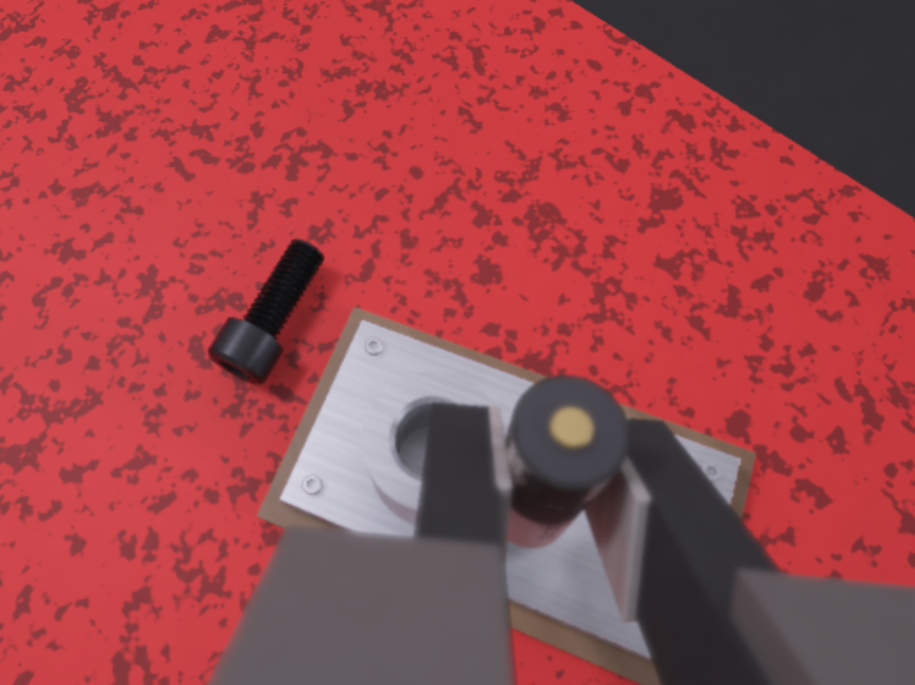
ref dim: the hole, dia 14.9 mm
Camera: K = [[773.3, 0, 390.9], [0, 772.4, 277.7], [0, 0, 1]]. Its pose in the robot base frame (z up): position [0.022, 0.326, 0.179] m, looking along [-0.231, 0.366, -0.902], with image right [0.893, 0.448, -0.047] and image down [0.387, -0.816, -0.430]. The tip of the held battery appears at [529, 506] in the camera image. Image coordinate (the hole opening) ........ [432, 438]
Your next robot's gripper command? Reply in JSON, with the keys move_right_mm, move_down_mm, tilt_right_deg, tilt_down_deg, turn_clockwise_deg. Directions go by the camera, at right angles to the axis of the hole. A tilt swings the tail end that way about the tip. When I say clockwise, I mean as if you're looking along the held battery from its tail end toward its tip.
{"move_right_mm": -16.9, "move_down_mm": -13.8, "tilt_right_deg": 1, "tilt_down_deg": 1, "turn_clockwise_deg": 0}

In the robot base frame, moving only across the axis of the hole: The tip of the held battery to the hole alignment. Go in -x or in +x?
-x

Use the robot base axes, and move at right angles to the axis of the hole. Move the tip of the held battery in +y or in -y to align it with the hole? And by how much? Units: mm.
+y, 4.8 mm

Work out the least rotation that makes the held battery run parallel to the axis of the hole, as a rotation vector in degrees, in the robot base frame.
[1, 1, 0]

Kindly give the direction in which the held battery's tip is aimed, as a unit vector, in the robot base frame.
[0.02, -0.02, -1.00]

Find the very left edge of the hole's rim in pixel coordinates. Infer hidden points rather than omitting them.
[394, 439]

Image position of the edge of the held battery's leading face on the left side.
[489, 507]

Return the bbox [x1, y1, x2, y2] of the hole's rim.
[394, 401, 471, 477]

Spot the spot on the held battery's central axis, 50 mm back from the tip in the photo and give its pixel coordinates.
[570, 429]

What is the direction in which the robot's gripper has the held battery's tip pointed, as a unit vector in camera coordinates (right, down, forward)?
[0.06, 0.45, 0.89]

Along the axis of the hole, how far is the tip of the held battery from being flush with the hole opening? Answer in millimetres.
Unclear from nearly end-on: about 0 to 9 mm. A side view would help.

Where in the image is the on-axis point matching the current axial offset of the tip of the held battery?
[432, 431]

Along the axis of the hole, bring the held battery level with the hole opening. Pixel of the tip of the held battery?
[525, 511]
